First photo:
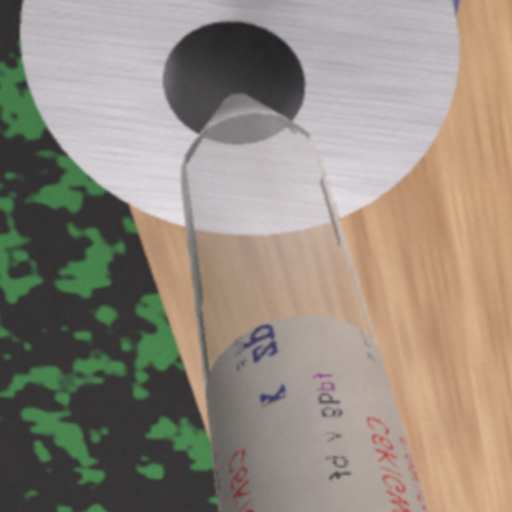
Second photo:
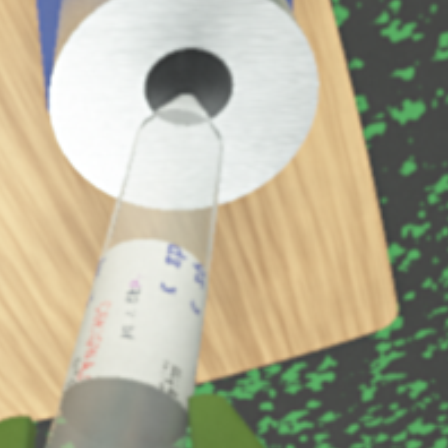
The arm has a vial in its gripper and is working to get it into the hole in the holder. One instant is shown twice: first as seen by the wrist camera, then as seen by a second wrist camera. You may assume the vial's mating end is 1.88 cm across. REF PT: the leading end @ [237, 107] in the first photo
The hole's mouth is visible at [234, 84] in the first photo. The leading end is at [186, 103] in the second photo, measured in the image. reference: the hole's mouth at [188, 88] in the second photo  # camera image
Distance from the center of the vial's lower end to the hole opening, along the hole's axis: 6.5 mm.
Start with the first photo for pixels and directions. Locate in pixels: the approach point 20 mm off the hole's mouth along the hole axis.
[221, 160]
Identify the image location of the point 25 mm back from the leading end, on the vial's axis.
[259, 210]
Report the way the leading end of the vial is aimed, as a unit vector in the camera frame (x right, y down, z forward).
[-0.19, -0.50, 0.85]
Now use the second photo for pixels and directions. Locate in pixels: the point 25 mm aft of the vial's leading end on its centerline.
[174, 170]
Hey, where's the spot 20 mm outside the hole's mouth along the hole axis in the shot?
[197, 135]
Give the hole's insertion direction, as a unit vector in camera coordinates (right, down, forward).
[0.00, -0.50, 0.87]
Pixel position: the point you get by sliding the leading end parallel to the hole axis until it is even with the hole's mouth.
[184, 88]
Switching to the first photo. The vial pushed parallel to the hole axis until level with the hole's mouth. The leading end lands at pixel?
[241, 84]
